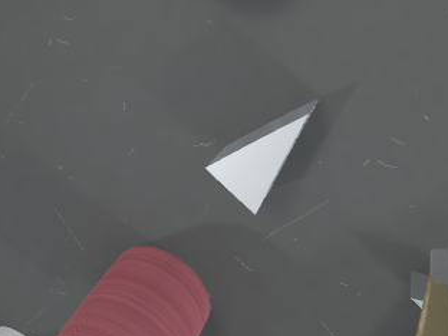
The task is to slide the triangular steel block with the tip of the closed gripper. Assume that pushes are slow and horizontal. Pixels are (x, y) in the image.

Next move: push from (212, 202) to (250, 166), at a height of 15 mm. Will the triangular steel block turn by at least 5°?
No
